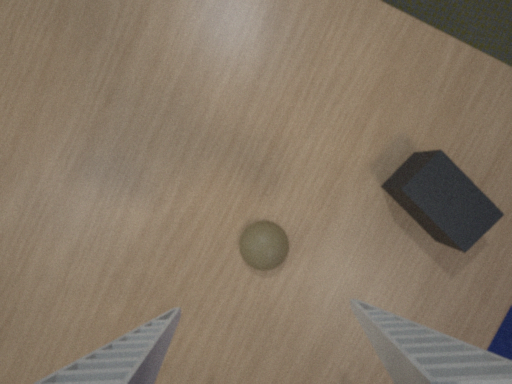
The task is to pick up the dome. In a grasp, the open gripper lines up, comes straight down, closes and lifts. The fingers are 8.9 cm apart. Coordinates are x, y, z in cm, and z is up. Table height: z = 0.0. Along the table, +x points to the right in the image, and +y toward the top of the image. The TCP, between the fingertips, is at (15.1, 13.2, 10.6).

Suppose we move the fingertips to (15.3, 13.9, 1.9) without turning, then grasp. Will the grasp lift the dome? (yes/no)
no

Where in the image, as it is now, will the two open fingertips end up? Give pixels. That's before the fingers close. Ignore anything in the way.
(208, 253) and (319, 248)

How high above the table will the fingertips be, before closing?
1.9 cm

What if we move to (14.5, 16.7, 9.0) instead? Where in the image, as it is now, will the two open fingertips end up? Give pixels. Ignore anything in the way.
(177, 238) and (332, 231)
